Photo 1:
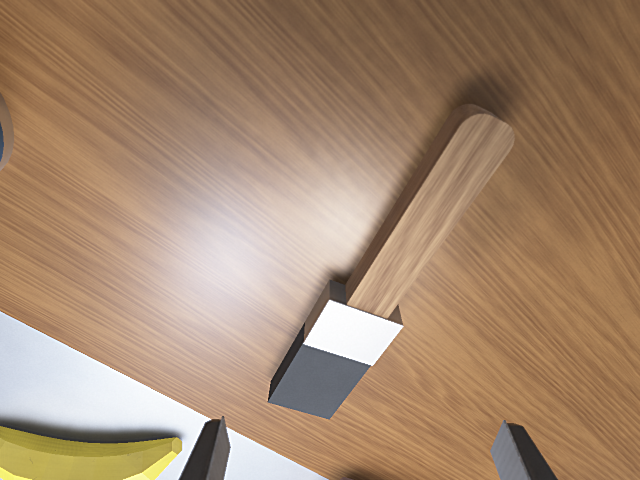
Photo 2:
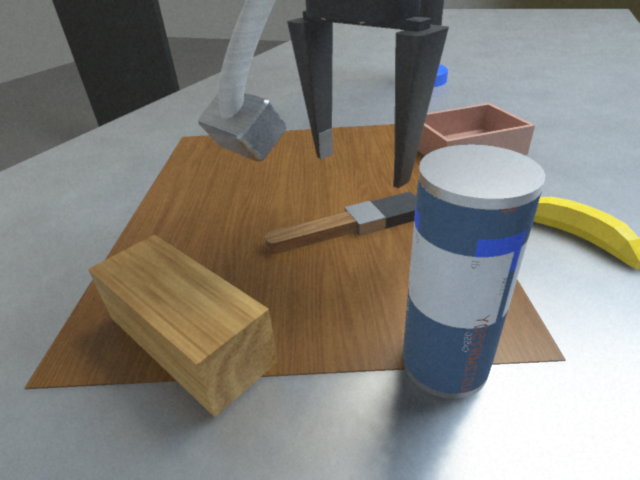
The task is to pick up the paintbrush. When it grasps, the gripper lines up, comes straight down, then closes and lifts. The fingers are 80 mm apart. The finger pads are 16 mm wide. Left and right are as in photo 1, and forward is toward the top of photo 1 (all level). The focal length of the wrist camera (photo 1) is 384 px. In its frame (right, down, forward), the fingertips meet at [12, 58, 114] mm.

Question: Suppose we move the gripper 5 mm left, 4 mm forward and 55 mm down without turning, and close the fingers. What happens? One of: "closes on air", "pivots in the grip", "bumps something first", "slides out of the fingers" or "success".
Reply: success
